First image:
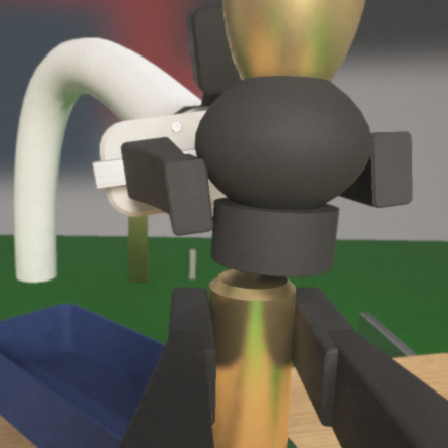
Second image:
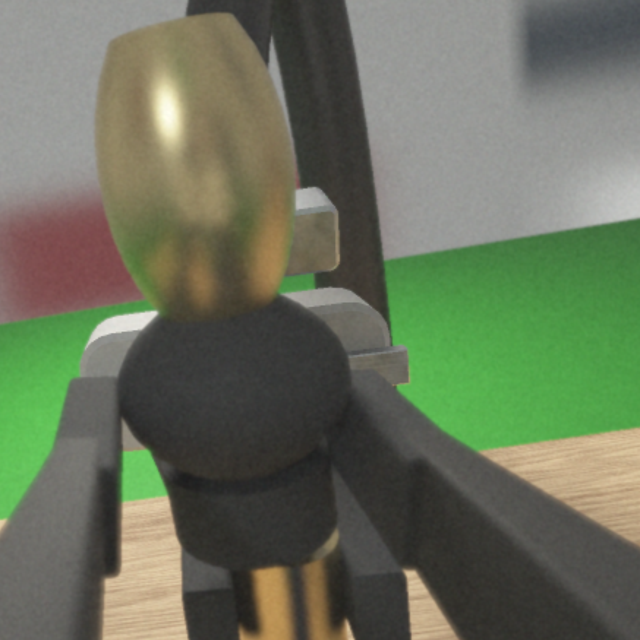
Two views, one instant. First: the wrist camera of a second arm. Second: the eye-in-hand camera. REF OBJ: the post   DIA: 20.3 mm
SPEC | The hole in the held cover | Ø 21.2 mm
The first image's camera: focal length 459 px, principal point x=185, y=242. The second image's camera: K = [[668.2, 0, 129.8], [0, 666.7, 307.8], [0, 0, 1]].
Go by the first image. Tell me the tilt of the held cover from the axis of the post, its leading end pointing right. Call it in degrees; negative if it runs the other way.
-2

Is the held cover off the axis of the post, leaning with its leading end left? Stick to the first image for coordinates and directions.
yes

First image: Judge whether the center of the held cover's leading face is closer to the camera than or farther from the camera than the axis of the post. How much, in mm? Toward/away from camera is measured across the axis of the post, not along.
farther, 4.1 mm

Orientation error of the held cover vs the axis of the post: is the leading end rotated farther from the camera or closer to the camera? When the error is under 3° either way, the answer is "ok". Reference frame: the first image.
ok

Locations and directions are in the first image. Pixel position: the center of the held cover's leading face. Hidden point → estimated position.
x=270, y=260

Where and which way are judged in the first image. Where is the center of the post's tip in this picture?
x=252, y=278

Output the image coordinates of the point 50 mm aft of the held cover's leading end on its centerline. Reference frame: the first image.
x=289, y=38

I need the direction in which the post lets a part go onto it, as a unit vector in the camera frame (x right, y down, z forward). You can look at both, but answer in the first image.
[0.00, 0.98, 0.22]

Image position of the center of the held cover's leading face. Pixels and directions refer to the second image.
x=254, y=520

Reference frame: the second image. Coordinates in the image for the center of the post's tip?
x=280, y=524

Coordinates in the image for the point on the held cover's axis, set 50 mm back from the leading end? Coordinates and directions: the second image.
x=208, y=250

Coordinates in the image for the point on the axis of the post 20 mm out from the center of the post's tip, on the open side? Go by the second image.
x=268, y=424

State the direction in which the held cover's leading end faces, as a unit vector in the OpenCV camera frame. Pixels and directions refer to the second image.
[0.19, 0.95, 0.23]

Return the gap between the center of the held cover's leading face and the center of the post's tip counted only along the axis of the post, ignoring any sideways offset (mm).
3.4 mm

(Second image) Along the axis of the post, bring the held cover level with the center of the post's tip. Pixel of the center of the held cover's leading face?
x=256, y=537

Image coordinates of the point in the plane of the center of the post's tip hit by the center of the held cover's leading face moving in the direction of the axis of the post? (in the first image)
x=270, y=274
